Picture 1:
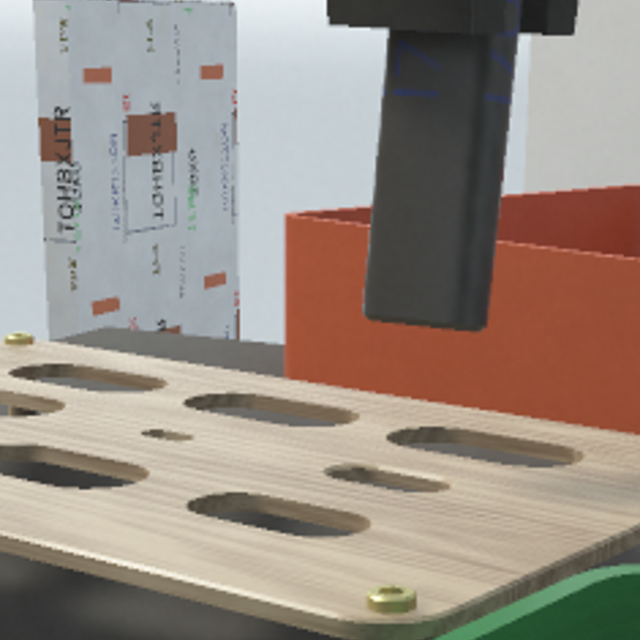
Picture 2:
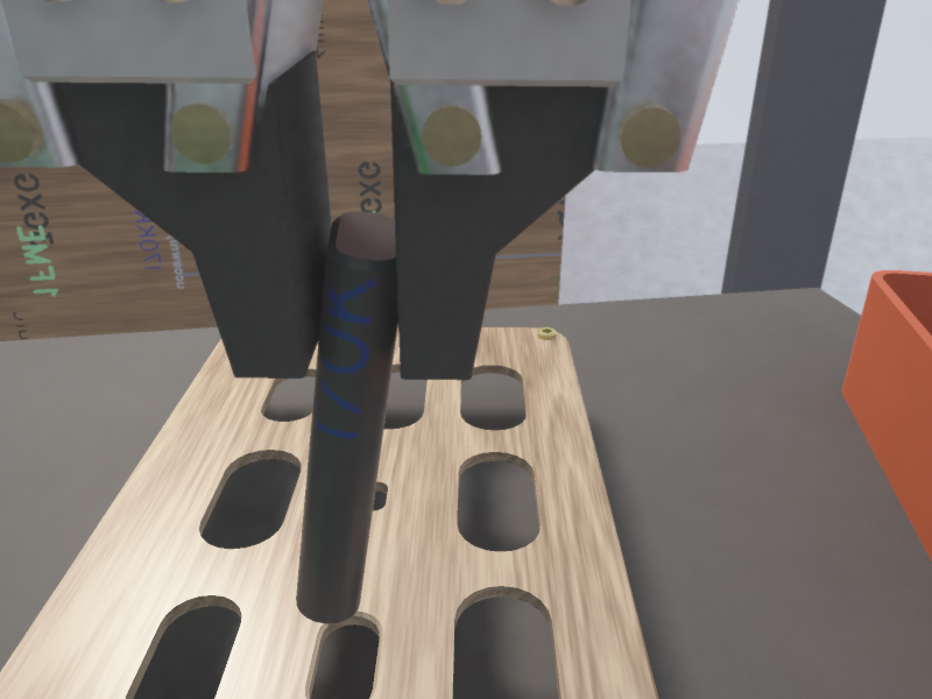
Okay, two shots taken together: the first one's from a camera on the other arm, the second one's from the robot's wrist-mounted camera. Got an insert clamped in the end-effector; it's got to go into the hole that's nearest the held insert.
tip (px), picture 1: (423, 326)
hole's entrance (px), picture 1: (388, 477)
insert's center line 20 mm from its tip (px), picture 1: (440, 154)
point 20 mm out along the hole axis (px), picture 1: (391, 317)
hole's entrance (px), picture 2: (345, 659)
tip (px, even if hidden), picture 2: (330, 578)
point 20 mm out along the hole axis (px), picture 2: (335, 549)
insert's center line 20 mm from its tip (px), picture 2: (345, 443)
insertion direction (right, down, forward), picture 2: [-0.01, 0.89, 0.45]
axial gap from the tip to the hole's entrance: 19 mm
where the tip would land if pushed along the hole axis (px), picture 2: (340, 687)
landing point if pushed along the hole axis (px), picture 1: (419, 483)
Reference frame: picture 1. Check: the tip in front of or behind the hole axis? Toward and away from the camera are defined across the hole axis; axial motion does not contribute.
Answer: in front
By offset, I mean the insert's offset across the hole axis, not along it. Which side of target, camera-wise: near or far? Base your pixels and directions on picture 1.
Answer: Near.
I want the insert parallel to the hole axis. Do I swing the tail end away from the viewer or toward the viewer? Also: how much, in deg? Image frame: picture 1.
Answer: 8 degrees toward
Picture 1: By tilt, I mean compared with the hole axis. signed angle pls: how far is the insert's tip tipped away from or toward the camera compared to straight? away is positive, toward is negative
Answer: -8°
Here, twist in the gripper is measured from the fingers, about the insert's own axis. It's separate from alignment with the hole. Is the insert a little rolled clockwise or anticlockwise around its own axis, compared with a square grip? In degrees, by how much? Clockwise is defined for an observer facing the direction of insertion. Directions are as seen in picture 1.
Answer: 6 degrees anticlockwise
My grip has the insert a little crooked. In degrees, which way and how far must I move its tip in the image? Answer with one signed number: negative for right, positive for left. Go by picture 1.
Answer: -4°
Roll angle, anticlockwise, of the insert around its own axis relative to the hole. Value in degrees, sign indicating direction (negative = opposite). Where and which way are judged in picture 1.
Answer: 6
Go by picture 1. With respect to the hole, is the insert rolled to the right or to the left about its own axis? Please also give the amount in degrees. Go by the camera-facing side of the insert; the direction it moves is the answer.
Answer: 6 degrees right
